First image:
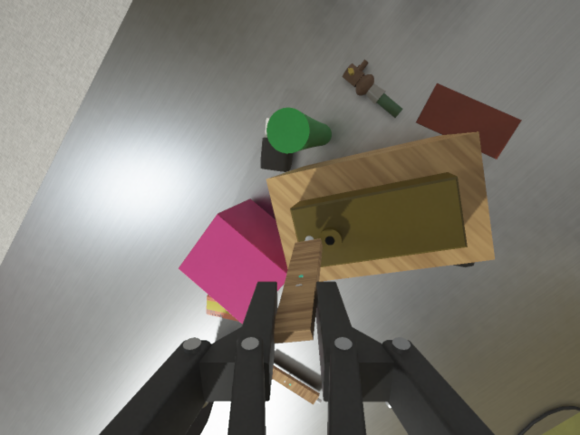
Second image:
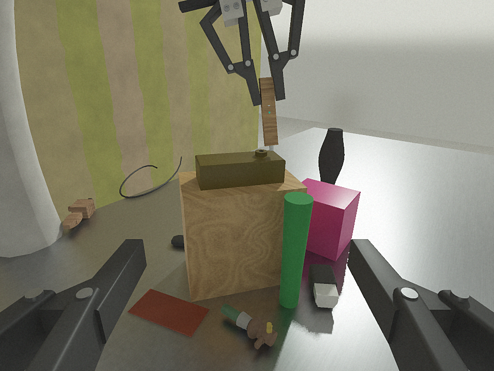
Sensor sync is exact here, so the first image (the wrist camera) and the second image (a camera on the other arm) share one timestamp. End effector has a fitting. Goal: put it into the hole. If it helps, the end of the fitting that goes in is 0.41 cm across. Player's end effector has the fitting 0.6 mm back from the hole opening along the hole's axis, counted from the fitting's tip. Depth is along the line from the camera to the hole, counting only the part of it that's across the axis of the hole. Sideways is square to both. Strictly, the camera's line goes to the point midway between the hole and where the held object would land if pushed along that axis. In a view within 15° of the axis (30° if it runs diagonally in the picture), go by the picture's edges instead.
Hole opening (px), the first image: [329, 240]
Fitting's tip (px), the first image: [309, 239]
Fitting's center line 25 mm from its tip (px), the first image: [304, 267]
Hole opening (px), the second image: [261, 151]
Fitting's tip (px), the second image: [271, 150]
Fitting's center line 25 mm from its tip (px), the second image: [269, 123]
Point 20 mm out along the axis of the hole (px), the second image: [262, 129]
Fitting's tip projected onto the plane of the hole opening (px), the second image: [271, 151]
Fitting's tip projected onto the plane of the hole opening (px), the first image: [309, 239]
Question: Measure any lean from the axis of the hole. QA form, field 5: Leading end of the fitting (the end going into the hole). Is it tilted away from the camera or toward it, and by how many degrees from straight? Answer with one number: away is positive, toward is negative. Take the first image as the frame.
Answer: -7°
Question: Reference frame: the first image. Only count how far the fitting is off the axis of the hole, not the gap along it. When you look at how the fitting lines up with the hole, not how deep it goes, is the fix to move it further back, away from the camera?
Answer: No
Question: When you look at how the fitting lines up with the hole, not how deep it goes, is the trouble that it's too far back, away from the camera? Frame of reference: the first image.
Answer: Yes
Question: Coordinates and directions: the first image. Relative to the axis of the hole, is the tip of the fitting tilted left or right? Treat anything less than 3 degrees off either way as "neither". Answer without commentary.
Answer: Left
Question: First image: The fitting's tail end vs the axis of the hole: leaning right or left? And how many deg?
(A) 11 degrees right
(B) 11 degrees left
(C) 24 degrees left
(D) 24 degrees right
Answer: A
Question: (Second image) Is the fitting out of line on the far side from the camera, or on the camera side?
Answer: On the far side from the camera, 1.2 mm.
